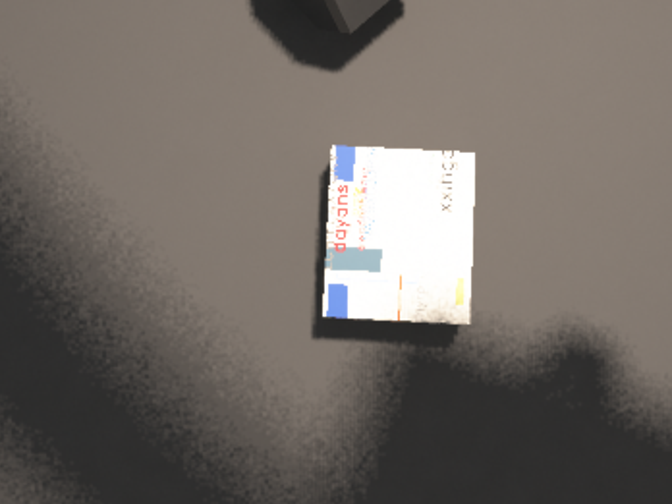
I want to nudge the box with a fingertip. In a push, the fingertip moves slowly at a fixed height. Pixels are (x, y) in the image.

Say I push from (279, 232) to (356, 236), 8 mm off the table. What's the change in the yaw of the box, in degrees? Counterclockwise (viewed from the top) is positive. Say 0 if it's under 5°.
0
